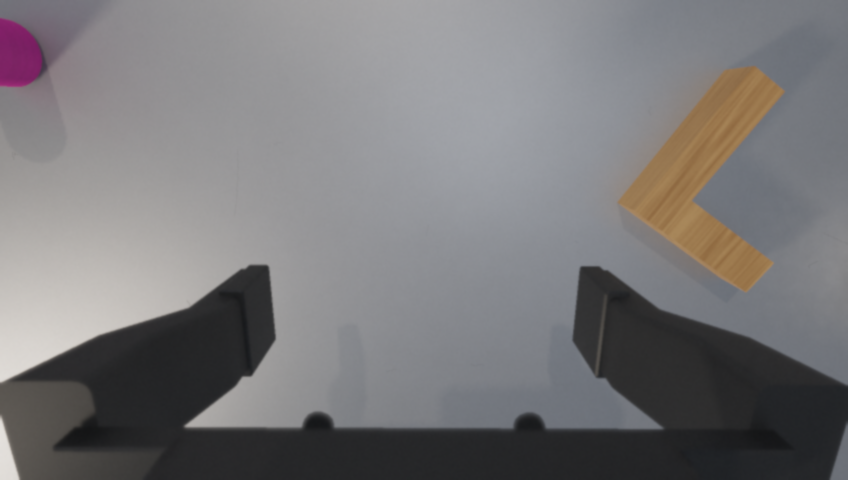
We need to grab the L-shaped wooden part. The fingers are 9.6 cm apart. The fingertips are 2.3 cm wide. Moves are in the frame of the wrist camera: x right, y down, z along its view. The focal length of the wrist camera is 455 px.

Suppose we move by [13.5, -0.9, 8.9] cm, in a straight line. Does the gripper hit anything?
Yes

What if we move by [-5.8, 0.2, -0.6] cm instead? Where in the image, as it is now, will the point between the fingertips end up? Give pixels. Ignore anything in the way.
[232, 314]

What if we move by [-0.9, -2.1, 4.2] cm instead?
[401, 238]

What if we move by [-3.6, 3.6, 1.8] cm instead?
[324, 399]

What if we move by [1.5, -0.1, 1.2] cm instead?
[466, 294]

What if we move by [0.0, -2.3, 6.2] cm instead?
[424, 234]

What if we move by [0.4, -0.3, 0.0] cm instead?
[437, 293]

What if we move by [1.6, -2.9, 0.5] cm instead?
[472, 213]
